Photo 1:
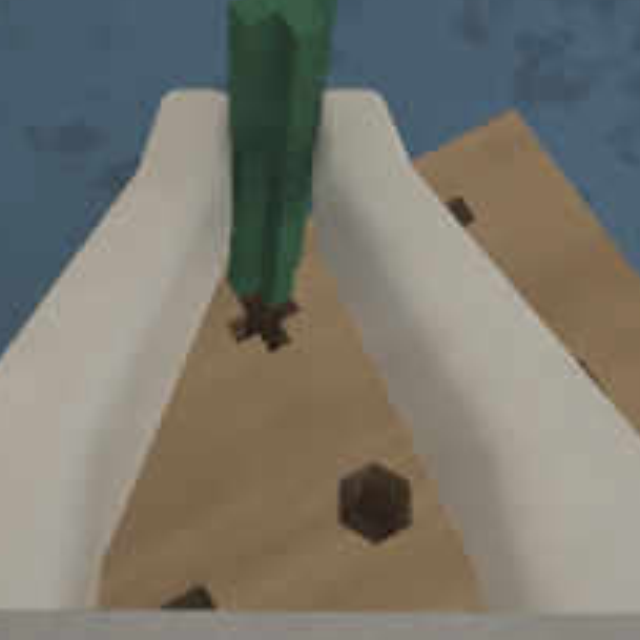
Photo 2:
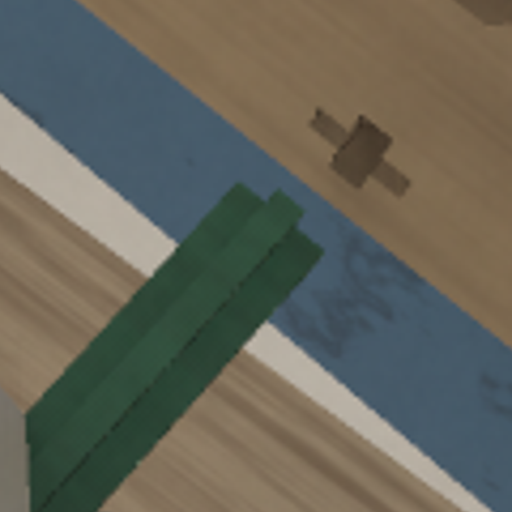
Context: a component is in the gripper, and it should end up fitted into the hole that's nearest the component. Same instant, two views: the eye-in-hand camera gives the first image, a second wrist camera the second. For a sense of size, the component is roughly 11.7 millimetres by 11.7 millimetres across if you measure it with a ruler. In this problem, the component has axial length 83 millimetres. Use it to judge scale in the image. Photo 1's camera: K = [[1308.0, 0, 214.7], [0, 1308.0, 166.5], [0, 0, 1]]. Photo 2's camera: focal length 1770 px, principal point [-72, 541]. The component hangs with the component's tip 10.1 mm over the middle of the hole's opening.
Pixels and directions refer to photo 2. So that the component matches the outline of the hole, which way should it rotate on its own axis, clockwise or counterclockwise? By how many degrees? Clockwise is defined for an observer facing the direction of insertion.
0°
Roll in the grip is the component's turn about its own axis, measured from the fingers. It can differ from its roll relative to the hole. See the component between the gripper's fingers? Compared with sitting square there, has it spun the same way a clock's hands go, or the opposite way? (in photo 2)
It has spun the opposite way to a clock's hands, by 30°.
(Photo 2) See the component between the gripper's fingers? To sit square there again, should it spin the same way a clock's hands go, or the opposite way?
It should spin the same way as a clock's hands, by 30°.
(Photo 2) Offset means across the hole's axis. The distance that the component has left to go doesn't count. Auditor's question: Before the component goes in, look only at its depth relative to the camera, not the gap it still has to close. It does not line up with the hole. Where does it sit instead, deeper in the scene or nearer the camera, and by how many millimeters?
Deeper in the scene, 3.5 mm
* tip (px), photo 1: [264, 274]
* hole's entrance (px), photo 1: [262, 317]
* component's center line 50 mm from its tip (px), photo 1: [274, 133]
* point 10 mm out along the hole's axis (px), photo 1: [264, 296]
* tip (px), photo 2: [277, 222]
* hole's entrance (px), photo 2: [359, 153]
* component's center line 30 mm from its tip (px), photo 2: [94, 426]
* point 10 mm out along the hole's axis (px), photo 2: [300, 220]
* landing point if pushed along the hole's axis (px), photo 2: [336, 156]
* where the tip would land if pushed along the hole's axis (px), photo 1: [262, 295]
